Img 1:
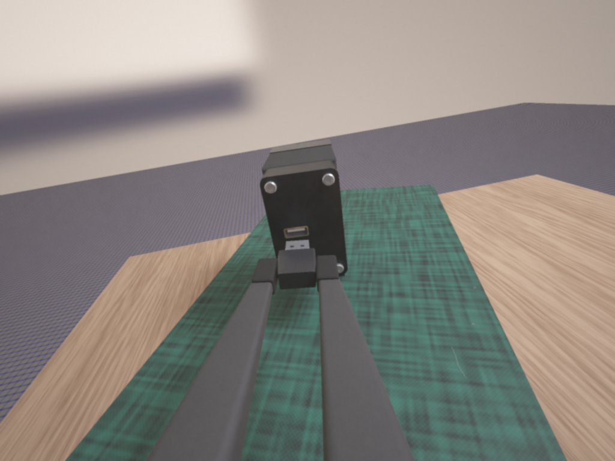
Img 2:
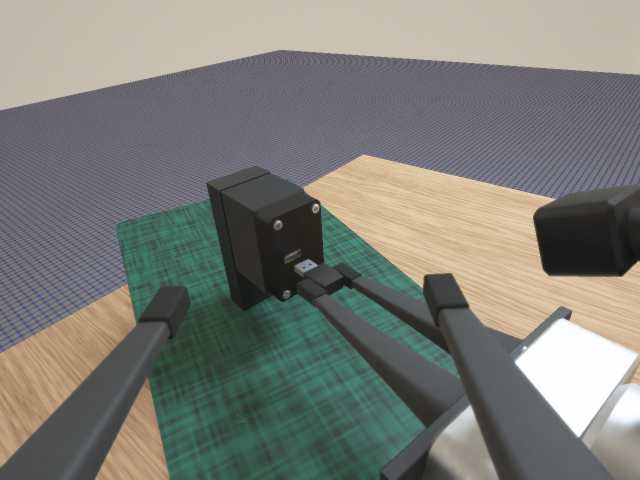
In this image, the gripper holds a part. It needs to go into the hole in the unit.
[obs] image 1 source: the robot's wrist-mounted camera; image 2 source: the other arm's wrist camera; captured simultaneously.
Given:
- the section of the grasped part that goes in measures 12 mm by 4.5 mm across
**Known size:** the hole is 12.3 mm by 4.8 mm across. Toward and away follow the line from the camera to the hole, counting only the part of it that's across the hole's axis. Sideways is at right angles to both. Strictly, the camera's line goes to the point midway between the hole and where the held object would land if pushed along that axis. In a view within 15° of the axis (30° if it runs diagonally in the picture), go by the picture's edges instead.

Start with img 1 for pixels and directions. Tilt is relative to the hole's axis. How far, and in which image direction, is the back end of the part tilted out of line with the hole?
1.6° to the right
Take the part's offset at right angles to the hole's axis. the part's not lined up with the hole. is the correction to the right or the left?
to the left
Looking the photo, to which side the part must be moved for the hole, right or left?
Left
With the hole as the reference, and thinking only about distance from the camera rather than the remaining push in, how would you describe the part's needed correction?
Closer to the camera
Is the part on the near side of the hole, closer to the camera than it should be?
No
